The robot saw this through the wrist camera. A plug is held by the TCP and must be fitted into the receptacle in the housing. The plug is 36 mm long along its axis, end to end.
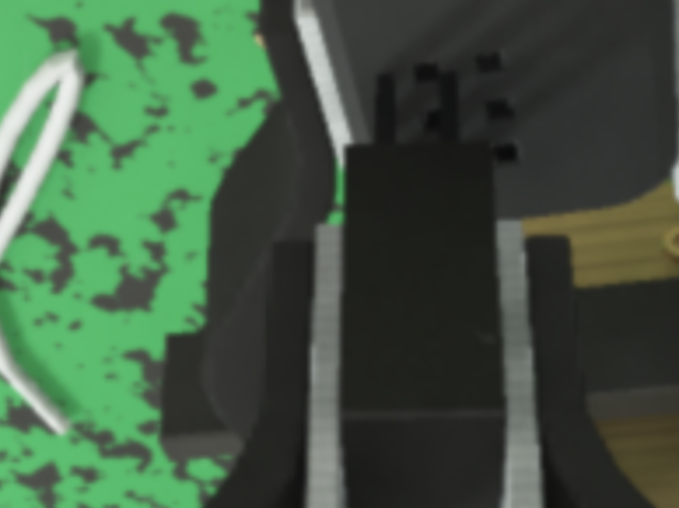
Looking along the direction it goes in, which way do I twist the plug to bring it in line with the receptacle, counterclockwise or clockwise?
Twist it 9° counterclockwise.

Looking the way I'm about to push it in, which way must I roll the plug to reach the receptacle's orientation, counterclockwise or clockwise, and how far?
Counterclockwise, 9°.

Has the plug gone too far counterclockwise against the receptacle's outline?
No

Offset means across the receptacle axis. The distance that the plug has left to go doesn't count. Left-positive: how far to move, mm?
-4 mm

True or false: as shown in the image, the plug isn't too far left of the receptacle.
False

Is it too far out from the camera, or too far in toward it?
Too far out from the camera, 1 mm.
